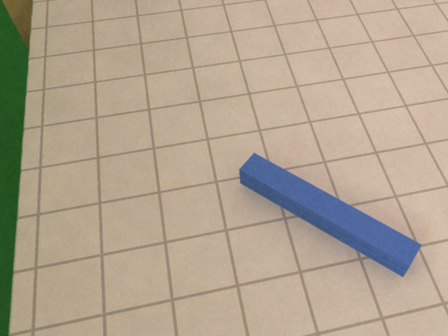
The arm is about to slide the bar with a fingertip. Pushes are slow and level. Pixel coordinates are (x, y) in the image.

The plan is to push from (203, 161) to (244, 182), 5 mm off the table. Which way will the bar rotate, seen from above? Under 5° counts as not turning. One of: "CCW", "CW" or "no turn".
no turn
